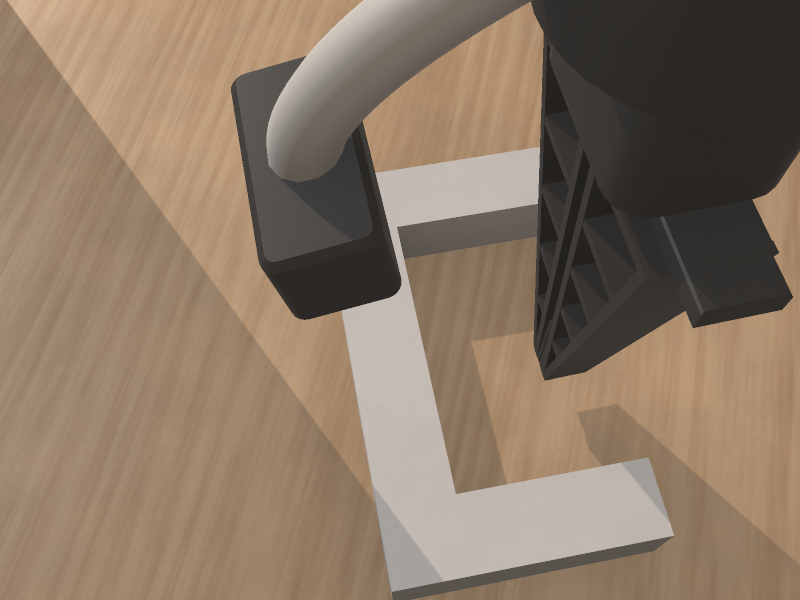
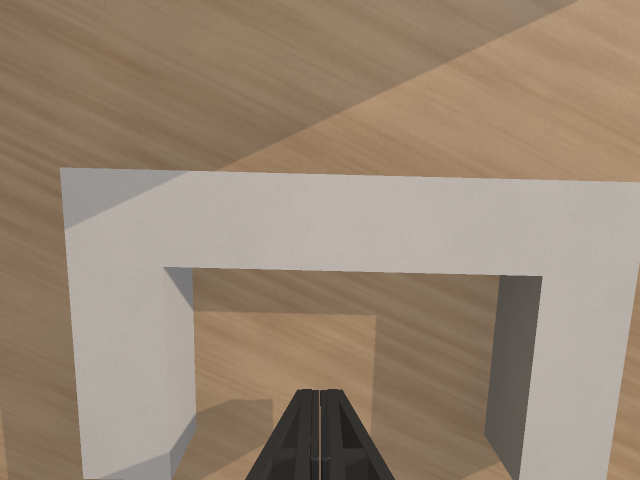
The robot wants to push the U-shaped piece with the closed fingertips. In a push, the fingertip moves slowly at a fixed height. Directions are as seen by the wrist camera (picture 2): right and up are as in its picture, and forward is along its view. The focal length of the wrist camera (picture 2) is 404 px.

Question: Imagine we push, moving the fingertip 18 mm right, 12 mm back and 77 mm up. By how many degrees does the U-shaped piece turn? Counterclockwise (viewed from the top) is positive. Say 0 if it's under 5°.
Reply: 0
